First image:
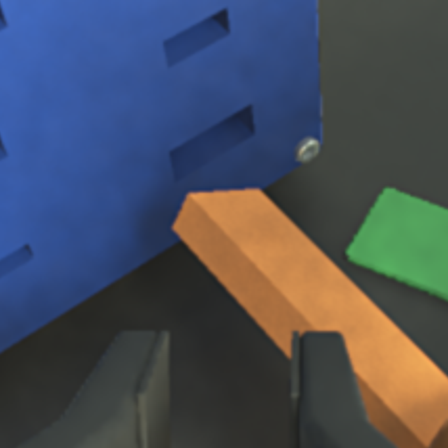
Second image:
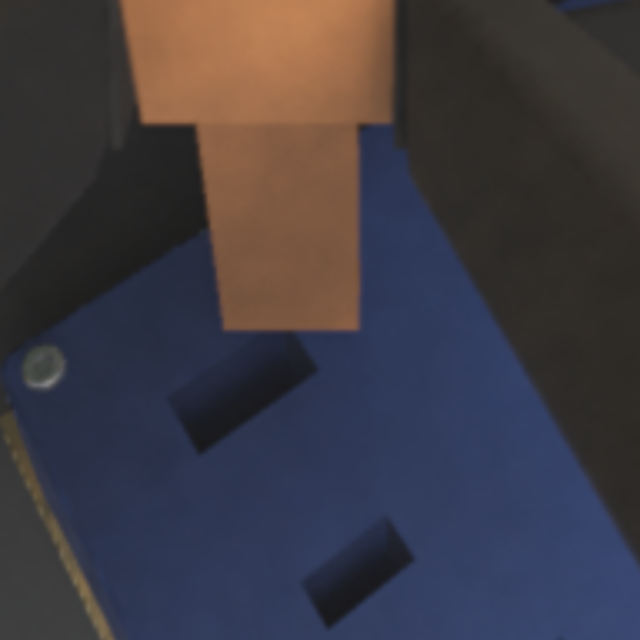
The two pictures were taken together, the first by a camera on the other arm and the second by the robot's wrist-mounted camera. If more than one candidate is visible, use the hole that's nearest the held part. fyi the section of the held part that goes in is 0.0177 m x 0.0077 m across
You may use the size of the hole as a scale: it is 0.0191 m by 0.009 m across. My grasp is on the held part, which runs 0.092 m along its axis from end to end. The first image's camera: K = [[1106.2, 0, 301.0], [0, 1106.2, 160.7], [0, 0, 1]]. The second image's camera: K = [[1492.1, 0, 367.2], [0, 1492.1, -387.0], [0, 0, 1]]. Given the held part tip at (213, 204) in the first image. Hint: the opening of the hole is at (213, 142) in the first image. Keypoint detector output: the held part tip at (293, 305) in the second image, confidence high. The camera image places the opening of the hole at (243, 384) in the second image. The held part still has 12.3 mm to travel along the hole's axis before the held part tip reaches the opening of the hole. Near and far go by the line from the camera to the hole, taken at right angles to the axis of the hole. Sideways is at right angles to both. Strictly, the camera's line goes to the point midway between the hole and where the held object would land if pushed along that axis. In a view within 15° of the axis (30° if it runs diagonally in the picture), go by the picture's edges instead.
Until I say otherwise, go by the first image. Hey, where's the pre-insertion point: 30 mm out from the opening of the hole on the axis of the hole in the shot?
(310, 239)
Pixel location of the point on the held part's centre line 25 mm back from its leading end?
(297, 292)
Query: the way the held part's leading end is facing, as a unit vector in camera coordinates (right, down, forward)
[-0.62, -0.58, 0.53]
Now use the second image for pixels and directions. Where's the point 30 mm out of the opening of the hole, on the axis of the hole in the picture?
(230, 278)
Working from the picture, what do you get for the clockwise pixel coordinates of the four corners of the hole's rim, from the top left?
(165, 397), (284, 316), (319, 370), (199, 456)
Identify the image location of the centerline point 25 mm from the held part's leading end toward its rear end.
(286, 209)
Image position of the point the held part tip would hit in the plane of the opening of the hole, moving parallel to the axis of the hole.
(295, 346)
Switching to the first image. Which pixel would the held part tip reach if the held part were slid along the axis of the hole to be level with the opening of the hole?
(176, 165)
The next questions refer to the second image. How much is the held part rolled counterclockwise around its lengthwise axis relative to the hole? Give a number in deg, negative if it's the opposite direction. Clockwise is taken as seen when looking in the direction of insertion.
-35.0
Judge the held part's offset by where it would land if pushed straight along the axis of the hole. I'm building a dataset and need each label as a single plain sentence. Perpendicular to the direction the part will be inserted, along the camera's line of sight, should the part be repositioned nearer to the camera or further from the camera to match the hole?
It should be repositioned nearer to the camera.
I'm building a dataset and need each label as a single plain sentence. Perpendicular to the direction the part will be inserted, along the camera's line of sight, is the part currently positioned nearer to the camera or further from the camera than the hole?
It is positioned further from the camera.
